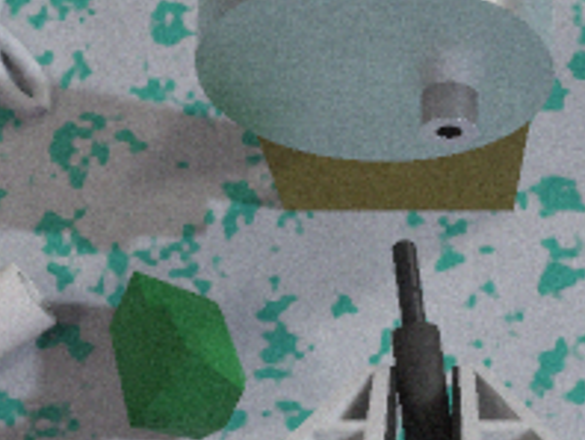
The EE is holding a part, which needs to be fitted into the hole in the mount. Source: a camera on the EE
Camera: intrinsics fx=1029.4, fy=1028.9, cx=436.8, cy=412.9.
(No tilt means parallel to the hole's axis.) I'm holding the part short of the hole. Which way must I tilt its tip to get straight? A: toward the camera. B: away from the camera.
A

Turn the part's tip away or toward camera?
toward

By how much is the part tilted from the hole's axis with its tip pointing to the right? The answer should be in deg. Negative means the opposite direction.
-7

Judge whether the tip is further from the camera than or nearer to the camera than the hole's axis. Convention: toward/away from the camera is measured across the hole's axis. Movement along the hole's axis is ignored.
Nearer
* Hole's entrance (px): (449, 132)
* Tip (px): (403, 243)
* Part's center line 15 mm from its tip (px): (415, 338)
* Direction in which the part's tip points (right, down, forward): [-0.13, -0.95, 0.30]
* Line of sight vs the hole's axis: 63°
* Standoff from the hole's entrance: 19 mm
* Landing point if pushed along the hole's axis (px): (404, 123)
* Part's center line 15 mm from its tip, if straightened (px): (402, 342)
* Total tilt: 10°
